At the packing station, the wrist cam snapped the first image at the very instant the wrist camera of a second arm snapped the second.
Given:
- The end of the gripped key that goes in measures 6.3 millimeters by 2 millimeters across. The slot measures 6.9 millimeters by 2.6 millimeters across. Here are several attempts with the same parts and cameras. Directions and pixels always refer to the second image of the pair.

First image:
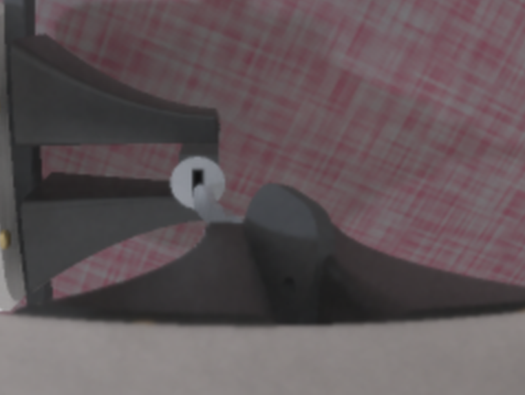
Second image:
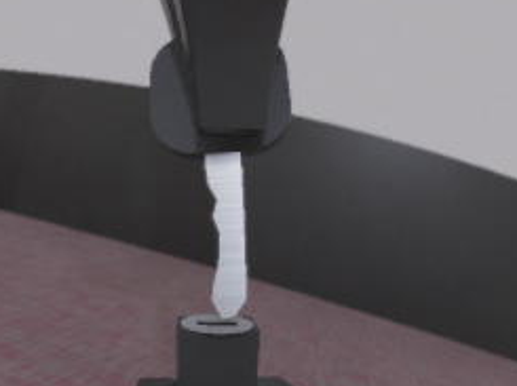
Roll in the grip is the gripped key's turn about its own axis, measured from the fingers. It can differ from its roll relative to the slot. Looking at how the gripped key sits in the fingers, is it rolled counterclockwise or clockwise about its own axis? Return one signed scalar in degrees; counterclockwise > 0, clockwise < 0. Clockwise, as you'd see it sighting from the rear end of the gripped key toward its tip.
-13
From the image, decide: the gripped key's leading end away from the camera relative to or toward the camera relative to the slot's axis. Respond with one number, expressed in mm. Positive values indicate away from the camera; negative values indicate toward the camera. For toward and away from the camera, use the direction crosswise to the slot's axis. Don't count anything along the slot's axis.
0.3
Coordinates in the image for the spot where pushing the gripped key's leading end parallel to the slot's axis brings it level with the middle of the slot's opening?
(228, 323)

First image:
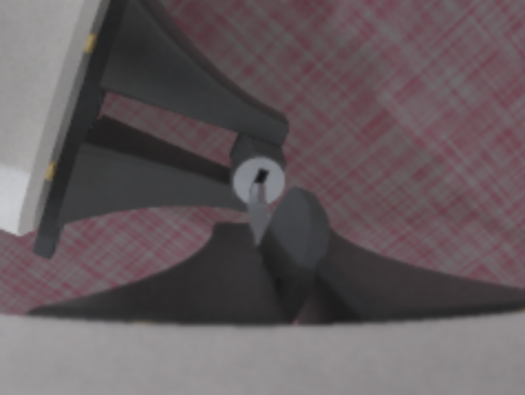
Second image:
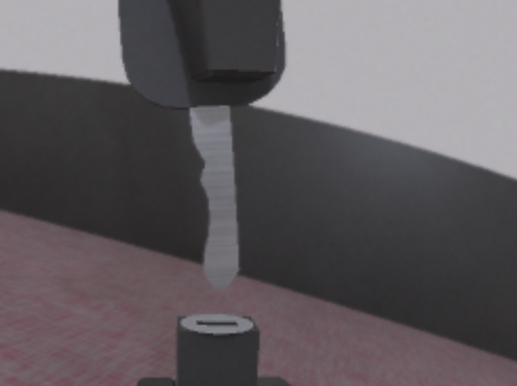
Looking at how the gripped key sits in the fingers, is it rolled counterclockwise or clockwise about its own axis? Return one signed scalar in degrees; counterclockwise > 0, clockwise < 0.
-21
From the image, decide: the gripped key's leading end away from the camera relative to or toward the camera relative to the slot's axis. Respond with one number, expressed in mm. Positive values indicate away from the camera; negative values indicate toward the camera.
-1.3
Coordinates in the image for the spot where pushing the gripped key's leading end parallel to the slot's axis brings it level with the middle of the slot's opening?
(218, 325)

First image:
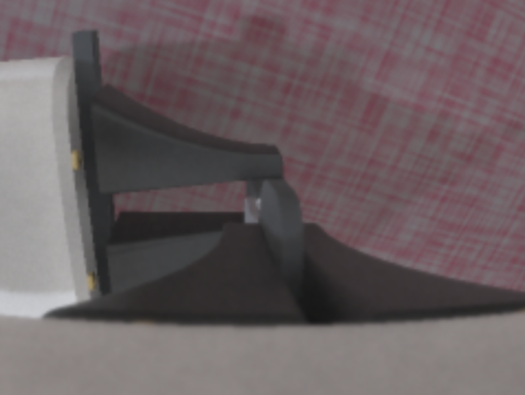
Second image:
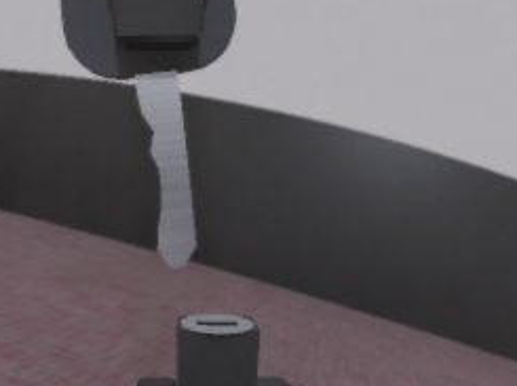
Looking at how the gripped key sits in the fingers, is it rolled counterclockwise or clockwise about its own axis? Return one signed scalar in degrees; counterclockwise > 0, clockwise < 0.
0
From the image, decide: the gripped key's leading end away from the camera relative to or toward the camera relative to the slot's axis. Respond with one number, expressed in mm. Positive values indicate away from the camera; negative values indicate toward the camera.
-7.5
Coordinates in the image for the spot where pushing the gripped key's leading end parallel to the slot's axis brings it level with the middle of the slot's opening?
(176, 335)
